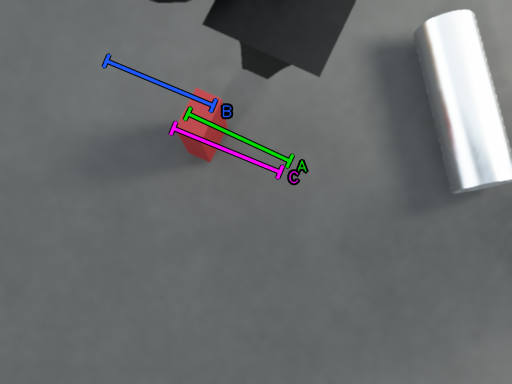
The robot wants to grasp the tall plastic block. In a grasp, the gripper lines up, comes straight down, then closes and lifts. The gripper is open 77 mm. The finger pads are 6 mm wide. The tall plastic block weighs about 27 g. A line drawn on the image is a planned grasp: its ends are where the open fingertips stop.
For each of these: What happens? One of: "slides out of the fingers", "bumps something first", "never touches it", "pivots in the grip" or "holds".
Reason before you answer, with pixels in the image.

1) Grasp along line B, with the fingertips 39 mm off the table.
Open fingertips: (106, 60) and (213, 105)
Way in: a finger hits the tall plastic block at (208, 98).
Answer: bumps something first
